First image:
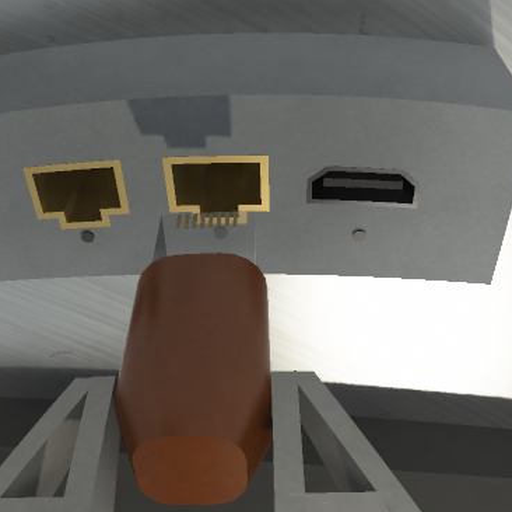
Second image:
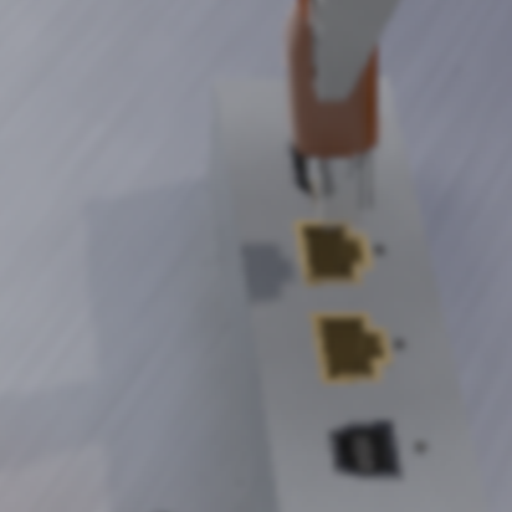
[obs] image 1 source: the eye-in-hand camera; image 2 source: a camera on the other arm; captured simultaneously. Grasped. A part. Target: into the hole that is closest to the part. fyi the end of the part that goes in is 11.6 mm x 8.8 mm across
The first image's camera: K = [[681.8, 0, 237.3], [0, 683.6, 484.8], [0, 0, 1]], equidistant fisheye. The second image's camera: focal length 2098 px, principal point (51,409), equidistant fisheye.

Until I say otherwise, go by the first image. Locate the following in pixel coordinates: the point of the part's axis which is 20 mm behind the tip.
(201,330)

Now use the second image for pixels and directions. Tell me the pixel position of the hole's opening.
(327,252)

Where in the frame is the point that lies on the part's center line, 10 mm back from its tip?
(334,154)

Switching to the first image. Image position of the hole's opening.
(217,184)

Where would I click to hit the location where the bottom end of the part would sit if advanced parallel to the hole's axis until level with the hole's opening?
(217,185)

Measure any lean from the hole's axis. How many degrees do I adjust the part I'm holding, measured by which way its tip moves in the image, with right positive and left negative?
2°

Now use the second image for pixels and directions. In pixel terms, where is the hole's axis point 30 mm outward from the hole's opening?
(345,117)

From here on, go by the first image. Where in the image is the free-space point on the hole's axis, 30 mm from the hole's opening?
(193,333)

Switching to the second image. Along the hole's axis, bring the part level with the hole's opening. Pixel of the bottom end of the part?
(329,252)

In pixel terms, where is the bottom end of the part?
(335,202)

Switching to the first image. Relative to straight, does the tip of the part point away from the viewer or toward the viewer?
away

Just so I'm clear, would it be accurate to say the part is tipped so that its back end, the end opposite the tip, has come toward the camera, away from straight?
Yes

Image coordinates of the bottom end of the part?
(209,233)
